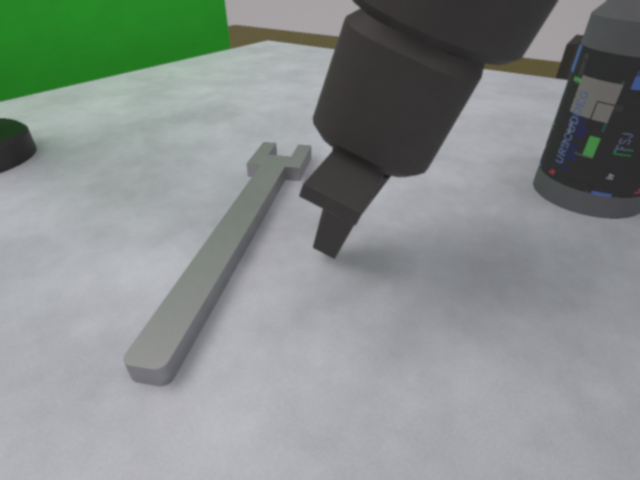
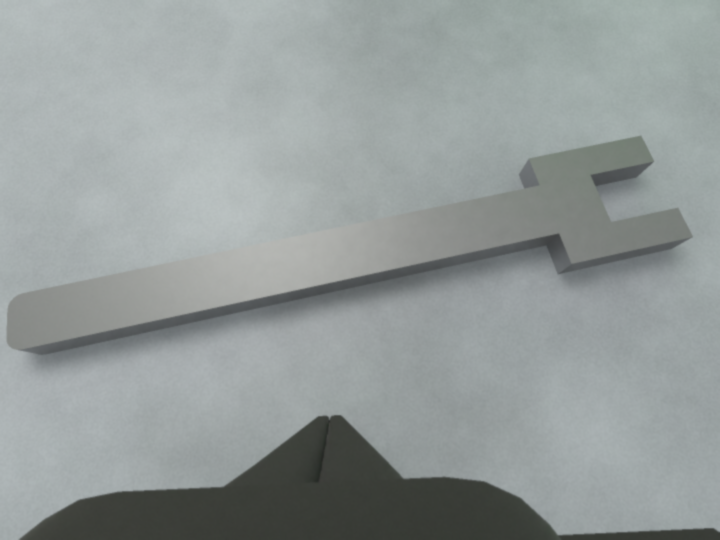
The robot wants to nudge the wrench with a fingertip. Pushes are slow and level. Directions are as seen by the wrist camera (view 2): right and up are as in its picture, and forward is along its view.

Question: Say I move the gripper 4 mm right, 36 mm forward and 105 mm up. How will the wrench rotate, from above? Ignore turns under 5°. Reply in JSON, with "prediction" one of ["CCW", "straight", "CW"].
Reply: {"prediction": "CW"}

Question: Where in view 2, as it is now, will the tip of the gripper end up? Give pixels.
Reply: (348, 120)

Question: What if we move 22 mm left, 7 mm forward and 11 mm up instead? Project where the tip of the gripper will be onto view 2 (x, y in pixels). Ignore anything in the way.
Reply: (259, 392)
